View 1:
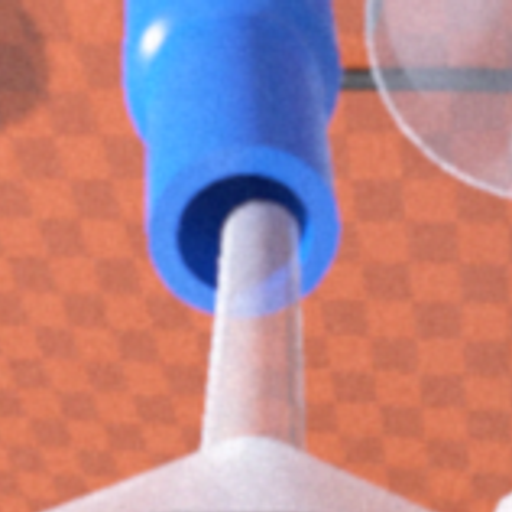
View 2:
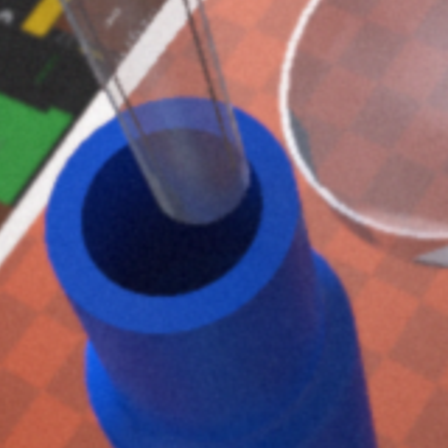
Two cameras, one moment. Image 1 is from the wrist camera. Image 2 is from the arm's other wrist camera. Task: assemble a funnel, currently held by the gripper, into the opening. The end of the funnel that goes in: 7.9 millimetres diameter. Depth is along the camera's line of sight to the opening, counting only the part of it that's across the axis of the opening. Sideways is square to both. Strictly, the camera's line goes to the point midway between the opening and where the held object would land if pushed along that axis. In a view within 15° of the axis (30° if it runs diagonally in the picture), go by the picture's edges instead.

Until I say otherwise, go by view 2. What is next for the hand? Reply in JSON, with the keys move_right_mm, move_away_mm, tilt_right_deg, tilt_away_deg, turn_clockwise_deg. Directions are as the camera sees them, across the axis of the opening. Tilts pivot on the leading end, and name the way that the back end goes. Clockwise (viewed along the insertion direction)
{"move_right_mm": -2.5, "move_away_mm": 0.3, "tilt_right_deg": 2, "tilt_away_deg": -4, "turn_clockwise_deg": 0}
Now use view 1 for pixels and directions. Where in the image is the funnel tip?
[261, 236]
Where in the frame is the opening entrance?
[243, 236]
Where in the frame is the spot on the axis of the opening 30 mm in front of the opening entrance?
[259, 461]
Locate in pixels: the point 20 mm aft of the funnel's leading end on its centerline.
[256, 383]
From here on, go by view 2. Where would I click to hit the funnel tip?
[202, 179]
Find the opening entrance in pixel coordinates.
[172, 209]
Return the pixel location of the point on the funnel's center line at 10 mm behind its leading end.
[173, 103]
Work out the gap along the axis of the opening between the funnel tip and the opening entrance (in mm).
3.3
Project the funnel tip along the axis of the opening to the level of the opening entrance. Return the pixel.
[208, 200]
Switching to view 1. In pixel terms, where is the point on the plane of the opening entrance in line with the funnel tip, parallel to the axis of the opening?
[259, 214]
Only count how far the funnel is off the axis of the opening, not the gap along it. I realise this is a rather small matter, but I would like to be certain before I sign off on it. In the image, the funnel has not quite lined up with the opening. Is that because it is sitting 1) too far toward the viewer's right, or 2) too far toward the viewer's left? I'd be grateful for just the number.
1
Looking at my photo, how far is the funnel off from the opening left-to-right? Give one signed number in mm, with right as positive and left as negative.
+1.5 mm
